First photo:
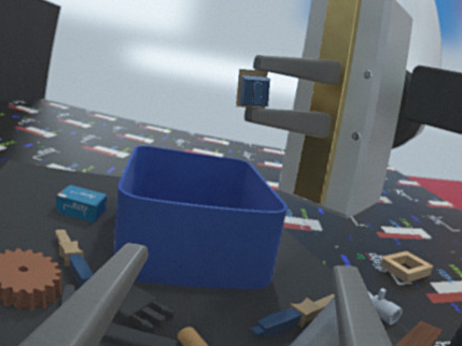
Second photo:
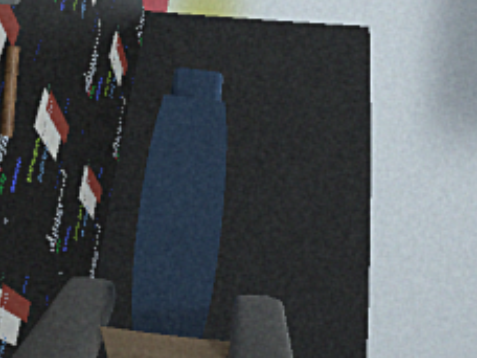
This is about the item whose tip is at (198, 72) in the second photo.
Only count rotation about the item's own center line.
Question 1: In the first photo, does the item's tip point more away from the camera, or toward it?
Toward

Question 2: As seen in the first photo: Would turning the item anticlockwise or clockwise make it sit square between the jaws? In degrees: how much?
5° clockwise
